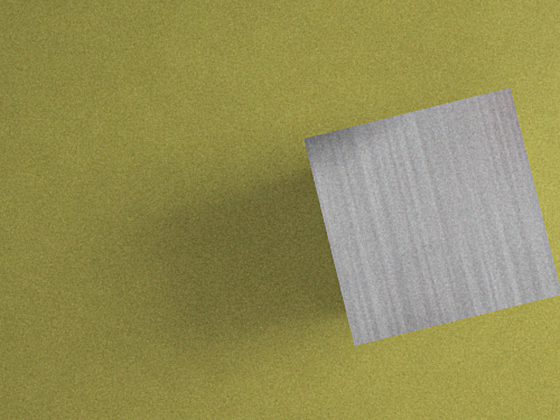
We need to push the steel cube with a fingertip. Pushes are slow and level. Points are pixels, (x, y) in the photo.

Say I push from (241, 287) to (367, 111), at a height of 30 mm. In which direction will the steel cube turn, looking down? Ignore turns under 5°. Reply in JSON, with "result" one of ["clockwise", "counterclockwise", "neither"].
{"result": "clockwise"}
